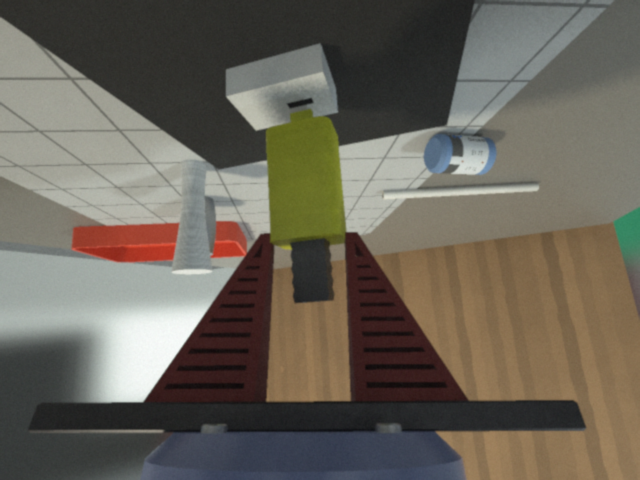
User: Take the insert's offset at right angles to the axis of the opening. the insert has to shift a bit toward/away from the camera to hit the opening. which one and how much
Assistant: toward, 2 mm
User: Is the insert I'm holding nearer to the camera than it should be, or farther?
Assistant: It's farther than it should be.
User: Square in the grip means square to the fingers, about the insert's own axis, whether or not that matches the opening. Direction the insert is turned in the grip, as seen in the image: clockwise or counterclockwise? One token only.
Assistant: counterclockwise
